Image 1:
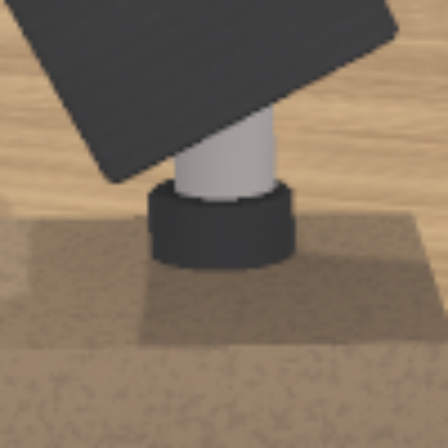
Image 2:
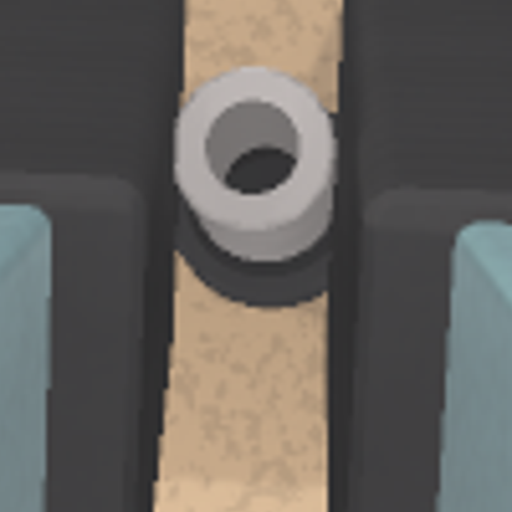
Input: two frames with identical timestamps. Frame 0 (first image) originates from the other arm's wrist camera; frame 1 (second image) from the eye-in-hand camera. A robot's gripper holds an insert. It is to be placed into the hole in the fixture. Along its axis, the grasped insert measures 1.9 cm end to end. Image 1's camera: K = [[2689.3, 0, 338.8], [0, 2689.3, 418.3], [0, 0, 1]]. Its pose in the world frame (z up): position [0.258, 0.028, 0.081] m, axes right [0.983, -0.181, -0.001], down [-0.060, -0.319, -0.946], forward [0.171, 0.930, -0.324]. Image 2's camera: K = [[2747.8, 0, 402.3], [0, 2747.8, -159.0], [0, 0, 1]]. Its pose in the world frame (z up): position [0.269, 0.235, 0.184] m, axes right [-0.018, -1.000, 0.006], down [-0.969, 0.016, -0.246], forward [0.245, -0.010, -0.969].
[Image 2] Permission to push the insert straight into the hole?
Yes. It's lined up and straight, so push it straight in.
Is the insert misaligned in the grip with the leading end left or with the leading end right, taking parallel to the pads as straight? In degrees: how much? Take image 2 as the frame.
3 degrees right
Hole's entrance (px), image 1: [221, 189]
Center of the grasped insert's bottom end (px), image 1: [224, 186]
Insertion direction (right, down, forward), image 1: [0.00, 0.95, 0.32]
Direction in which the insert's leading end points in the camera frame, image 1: [0.01, 0.94, 0.33]
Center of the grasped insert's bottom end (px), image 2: [265, 188]
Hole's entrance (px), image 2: [268, 194]
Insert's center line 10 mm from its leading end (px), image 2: [259, 167]
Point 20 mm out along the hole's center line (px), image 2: [251, 145]
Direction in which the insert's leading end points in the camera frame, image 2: [-0.01, 0.23, 0.97]
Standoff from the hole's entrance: 0 mm
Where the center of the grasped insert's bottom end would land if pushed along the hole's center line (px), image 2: [265, 188]
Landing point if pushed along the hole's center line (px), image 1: [224, 188]
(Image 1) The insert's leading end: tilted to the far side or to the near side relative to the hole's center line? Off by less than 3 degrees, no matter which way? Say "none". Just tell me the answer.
none
